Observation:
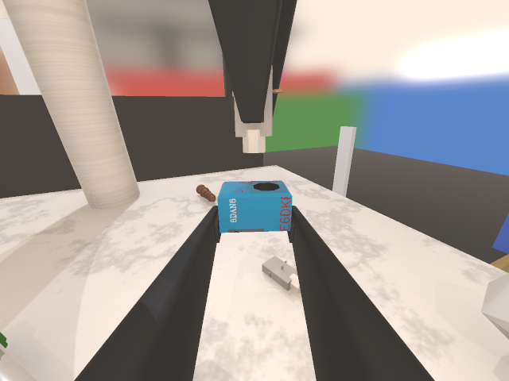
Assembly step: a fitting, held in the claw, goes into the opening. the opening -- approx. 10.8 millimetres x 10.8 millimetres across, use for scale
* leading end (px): (254,152)
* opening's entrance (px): (266,186)
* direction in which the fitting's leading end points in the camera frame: [0.01, 0.97, 0.24]
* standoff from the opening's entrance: 11.5 mm
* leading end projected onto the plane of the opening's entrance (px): (254,175)
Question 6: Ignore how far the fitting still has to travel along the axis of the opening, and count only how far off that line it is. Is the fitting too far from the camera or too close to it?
Too far from the camera, by 18.4 mm.
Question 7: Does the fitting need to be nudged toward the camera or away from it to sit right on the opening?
Toward it
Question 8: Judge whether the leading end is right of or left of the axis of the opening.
left
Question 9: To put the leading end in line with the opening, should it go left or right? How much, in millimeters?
5.4 mm right
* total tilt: 5 degrees
